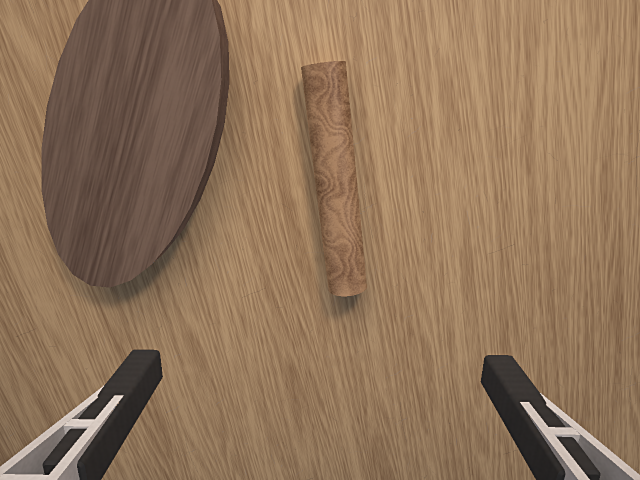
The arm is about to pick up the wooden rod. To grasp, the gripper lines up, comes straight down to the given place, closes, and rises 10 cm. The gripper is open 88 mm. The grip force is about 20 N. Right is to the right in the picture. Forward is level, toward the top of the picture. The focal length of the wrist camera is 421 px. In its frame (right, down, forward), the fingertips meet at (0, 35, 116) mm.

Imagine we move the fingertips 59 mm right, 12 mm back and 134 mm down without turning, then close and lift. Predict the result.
A finger hits the wooden rod on the way in.

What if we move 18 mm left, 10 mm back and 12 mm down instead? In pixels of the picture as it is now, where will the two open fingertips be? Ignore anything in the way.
(121, 368) and (404, 373)

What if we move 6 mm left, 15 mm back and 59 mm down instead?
(203, 312) and (413, 315)

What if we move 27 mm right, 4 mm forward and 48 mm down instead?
(276, 281) and (508, 284)
